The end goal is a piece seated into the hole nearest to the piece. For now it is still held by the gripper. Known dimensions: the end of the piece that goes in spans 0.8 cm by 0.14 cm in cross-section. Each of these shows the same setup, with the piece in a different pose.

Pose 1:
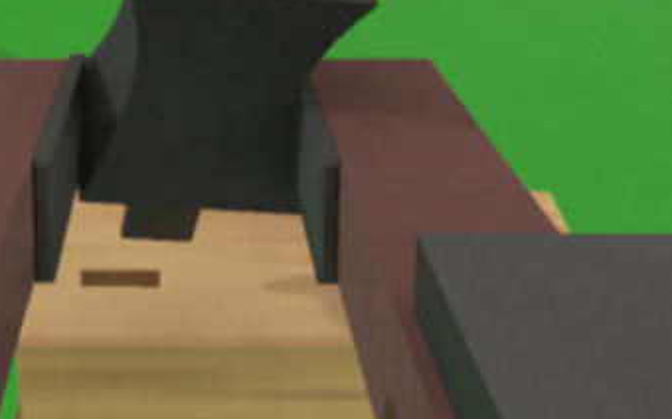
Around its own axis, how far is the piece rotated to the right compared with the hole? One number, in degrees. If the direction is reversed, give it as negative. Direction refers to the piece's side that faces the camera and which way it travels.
7.4

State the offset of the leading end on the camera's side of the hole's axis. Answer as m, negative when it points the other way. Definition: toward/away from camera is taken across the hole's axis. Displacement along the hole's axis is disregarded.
0.0006

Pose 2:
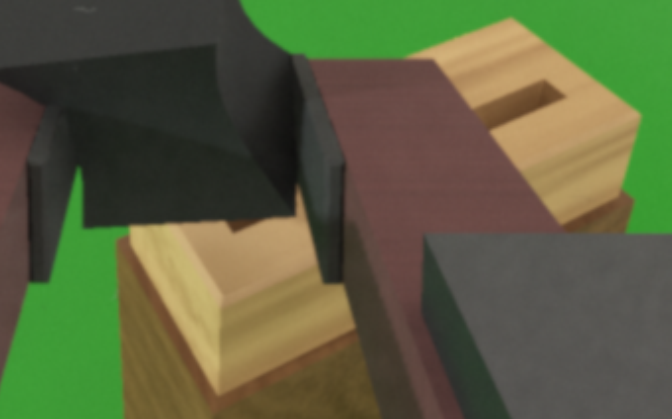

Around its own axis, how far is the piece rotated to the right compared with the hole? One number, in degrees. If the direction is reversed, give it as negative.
-36.4

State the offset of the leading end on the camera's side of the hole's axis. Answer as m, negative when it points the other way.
0.0037

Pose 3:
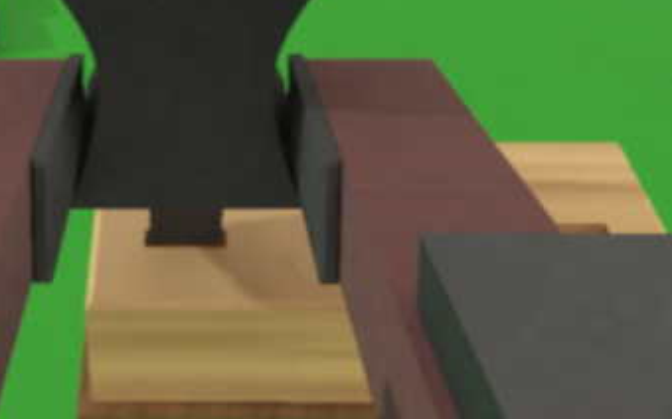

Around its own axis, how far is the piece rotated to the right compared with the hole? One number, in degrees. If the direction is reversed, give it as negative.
0.0

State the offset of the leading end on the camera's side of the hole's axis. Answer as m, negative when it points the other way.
0.0000

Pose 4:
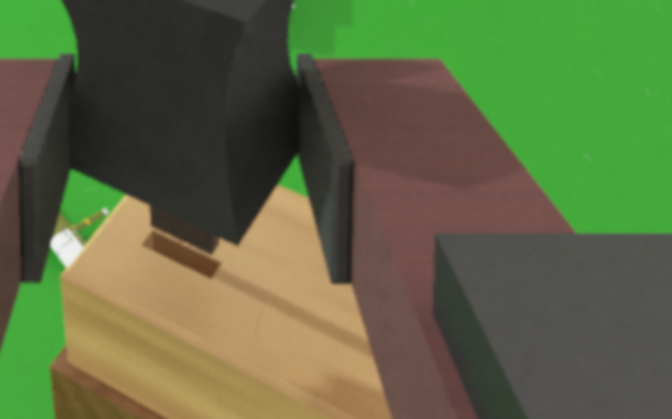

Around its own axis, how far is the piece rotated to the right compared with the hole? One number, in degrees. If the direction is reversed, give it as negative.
0.0

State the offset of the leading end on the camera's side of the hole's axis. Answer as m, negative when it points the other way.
0.0002

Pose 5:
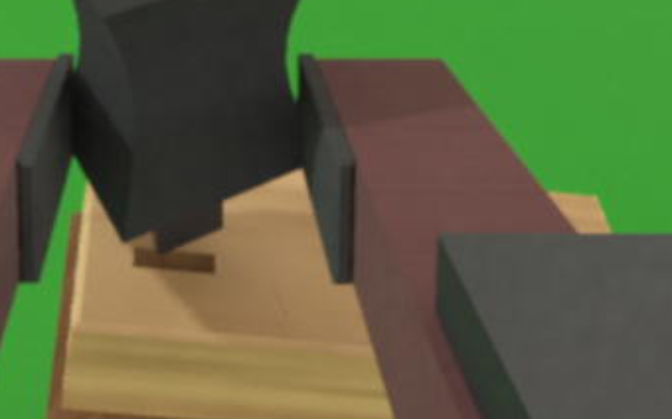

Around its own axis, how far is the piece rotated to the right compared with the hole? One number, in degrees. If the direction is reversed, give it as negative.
26.9

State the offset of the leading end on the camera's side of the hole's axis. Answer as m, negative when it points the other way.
-0.0020
